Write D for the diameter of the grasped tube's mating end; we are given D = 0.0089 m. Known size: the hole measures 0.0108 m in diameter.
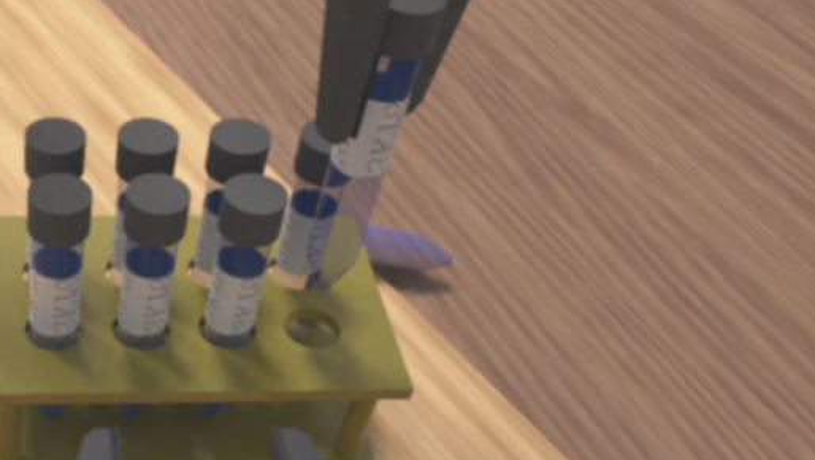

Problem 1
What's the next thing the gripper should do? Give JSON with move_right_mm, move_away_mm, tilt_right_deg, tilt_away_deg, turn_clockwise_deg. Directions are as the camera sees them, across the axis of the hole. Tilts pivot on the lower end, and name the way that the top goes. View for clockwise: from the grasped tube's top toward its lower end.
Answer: {"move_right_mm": 0.5, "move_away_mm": -0.5, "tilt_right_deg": 0, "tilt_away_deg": 0, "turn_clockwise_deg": 0}
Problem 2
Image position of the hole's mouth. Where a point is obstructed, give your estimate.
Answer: (312, 328)
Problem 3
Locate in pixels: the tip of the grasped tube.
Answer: (321, 287)
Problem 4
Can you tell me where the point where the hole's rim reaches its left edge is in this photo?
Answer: (283, 320)
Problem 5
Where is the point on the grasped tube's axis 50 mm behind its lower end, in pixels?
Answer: (398, 29)
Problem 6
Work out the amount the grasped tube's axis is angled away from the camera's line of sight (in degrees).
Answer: 50 deg
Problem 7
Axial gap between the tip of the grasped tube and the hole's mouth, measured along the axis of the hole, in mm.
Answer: 9.7 mm
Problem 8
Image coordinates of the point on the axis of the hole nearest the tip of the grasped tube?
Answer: (323, 289)
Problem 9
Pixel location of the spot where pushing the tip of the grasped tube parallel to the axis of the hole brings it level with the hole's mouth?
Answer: (310, 325)
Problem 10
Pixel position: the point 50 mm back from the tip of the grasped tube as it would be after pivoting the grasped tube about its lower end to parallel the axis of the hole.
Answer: (398, 29)
